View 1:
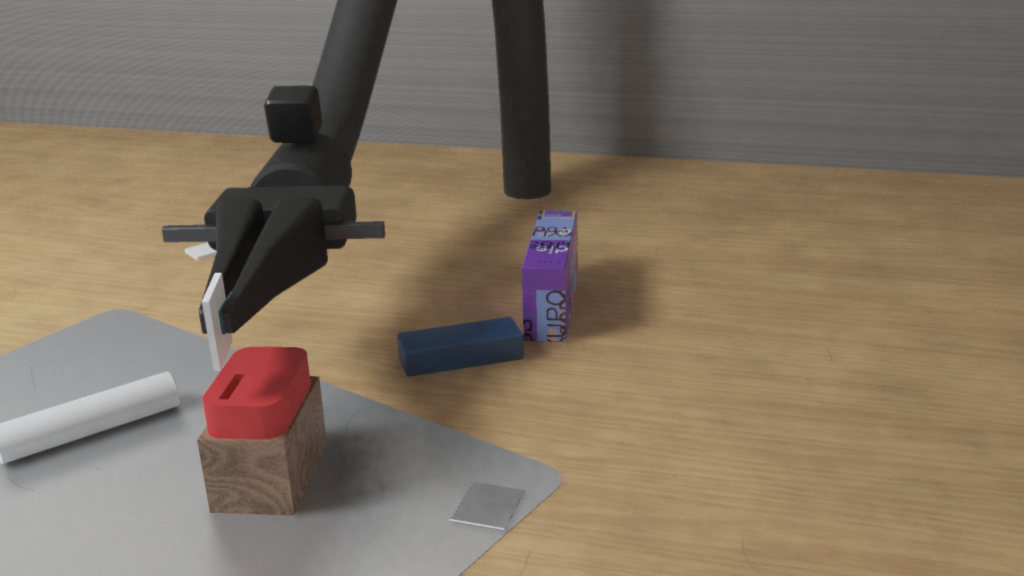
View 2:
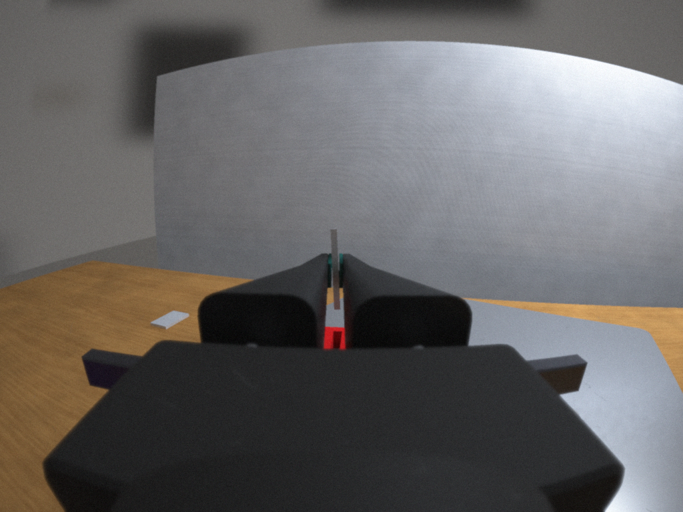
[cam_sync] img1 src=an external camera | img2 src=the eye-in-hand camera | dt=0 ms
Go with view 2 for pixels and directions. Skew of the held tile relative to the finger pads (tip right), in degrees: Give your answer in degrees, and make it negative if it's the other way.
3
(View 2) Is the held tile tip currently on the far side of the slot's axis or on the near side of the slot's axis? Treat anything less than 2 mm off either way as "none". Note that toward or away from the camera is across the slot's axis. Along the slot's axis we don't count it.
Far side
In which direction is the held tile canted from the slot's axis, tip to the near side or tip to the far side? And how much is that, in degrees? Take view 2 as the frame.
10° to the near side
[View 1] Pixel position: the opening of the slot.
(231, 386)
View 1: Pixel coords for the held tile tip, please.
(223, 356)
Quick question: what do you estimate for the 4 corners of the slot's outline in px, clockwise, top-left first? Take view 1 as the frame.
(235, 373), (245, 374), (228, 399), (218, 399)
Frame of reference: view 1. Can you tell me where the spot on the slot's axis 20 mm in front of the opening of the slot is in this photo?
(226, 350)
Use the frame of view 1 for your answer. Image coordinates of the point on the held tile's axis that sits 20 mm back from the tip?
(218, 323)
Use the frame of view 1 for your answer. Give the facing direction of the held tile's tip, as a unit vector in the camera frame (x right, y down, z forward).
[-0.02, 0.82, 0.57]
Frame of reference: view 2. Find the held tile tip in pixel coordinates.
(337, 305)
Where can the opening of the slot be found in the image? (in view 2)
(336, 340)
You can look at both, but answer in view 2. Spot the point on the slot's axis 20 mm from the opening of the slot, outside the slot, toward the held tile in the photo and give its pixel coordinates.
(336, 306)
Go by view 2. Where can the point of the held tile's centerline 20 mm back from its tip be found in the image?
(335, 268)
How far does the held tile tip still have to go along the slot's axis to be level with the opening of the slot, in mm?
19.2 mm
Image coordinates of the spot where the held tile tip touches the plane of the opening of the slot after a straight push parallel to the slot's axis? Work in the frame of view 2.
(336, 337)
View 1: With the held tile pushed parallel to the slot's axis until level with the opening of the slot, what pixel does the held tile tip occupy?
(229, 390)
